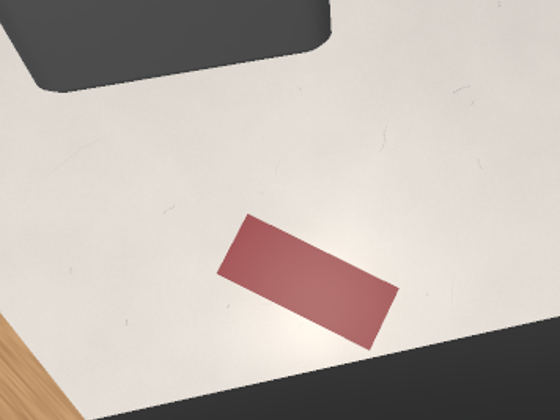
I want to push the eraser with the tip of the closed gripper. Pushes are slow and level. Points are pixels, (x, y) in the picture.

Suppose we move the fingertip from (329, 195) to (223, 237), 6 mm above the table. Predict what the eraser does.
It slides, and turns counterclockwise by about 20° (seen from above).
